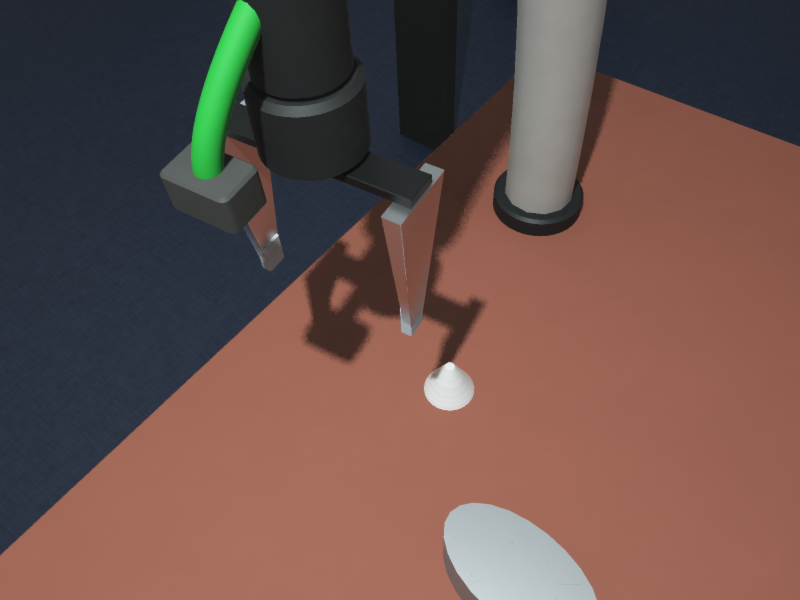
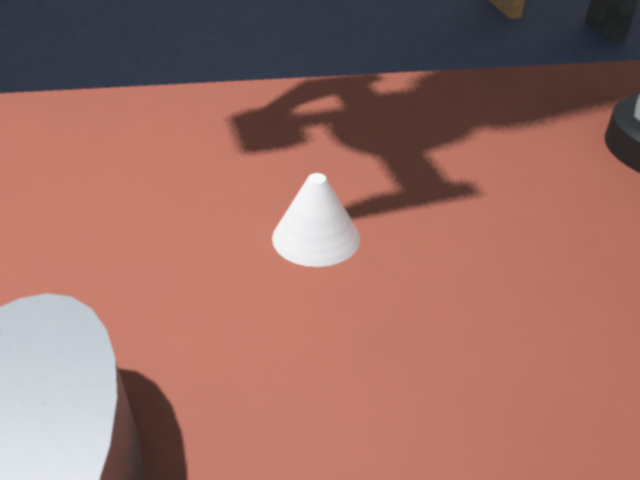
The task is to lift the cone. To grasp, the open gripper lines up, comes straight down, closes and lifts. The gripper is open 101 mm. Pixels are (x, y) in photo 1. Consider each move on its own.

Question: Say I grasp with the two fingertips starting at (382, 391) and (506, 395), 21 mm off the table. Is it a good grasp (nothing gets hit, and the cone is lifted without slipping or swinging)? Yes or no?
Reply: No

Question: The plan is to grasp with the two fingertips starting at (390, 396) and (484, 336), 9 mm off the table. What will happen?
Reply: It slips out as the fingers close.
